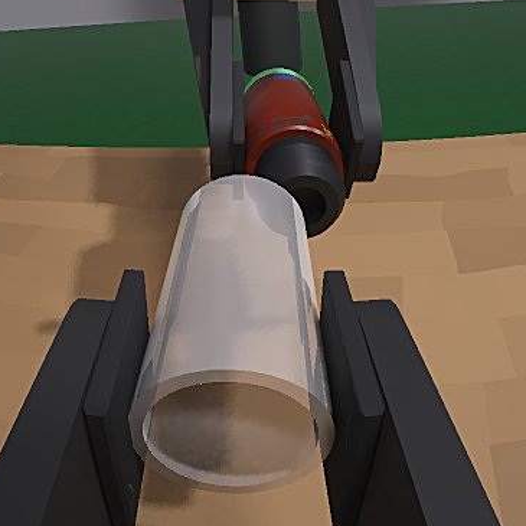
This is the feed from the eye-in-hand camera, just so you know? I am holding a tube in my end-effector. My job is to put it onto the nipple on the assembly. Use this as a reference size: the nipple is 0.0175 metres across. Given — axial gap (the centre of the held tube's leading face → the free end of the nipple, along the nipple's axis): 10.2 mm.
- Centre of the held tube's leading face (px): (242, 230)
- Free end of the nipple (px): (303, 208)
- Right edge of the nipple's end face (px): (339, 202)
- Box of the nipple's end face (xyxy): [267, 175, 339, 238]
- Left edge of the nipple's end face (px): (267, 213)
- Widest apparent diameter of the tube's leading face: 124 px
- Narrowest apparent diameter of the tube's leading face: 106 px
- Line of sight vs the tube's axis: 29 degrees
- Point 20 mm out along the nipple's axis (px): (317, 265)
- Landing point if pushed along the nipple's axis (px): (241, 203)
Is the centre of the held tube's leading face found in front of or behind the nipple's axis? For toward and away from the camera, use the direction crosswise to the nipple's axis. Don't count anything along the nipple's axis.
In front
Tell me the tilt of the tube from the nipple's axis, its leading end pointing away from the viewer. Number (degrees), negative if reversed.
0
